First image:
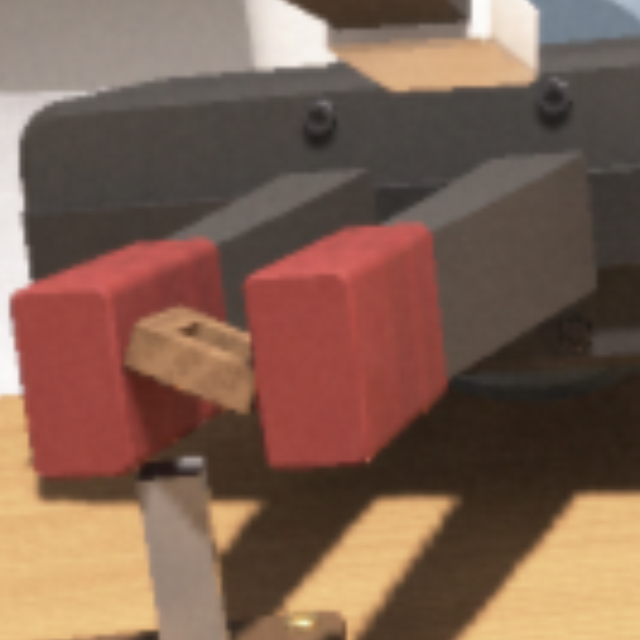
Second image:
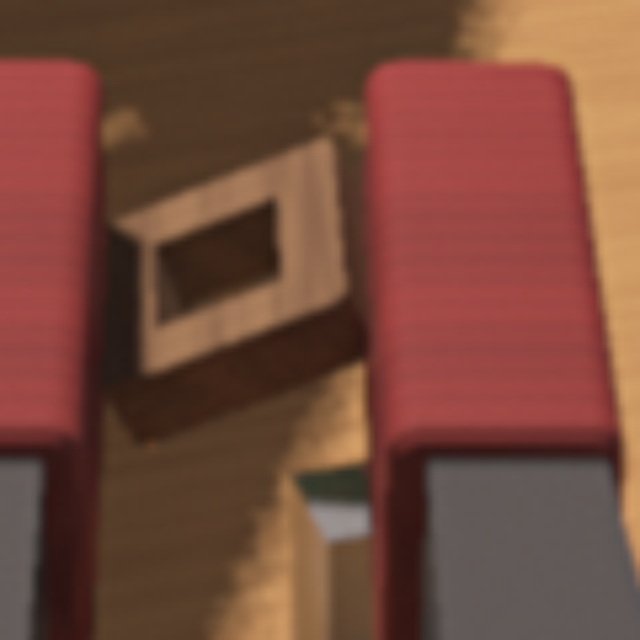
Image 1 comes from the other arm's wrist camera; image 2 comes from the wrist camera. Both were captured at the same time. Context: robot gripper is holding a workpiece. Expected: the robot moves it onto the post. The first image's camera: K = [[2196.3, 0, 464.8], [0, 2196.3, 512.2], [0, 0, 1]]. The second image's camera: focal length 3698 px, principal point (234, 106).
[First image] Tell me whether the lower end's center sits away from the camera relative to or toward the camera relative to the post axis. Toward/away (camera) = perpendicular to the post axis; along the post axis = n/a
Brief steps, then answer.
The first image: lower end at (205, 380), post at (170, 468)
The second image: lower end at (253, 323), post at (366, 495)
Let g be the gap along the axis, d the offset away from the first image's camera, and s the offset to the right in the first image
s ≈ 4.7 mm
In the first image it looks 8.2 mm out along the axis: 0.96 g + 0.29 d = 8.2
In the second image it looks 8.8 mm out along the axis: 0.83 g - 0.51 d - 0.22 s = 8.8
Solving: g = 9.6 mm, d = -3.6 mm
Answer: toward
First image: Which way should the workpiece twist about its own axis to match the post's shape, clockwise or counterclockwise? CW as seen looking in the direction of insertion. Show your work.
Across its lower end, its midline runs from (144, 355) to (266, 405)
Matched to the post, that would run from (140, 359) to (270, 401)
So it's rolled about 17° clockwise
Answer: counterclockwise
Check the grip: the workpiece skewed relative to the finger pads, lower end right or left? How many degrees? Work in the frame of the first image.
left, 25°
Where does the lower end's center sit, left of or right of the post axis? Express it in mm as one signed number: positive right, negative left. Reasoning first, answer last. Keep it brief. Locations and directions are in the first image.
Lower end at (205, 380), post at (170, 468)
Gap along the axis ≈ 9.7 mm
Pushed straight on, it lands at (217, 472)
Its miss has a component of 46.5 px right
Scale that way ≈ 9.92 px/mm
Offset = 46.5 / 9.92 = 4.7 mm
Answer: 4.7
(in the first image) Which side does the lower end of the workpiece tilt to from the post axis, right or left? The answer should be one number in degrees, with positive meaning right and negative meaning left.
-25
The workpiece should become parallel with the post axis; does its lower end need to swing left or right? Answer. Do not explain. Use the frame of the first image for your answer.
right
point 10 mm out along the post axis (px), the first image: (156, 374)
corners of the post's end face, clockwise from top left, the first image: (140, 463), (203, 456), (201, 474), (136, 482)
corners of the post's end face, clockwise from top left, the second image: (288, 473), (405, 451), (447, 517), (327, 540)
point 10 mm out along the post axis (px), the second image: (365, 331)
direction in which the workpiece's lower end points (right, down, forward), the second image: [0.43, 0.73, 0.53]
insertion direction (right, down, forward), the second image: [0.02, 0.88, 0.47]
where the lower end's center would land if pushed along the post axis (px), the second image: (257, 480)
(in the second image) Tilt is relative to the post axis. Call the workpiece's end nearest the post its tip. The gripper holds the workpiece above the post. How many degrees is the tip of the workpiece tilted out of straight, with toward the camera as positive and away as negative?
-8°
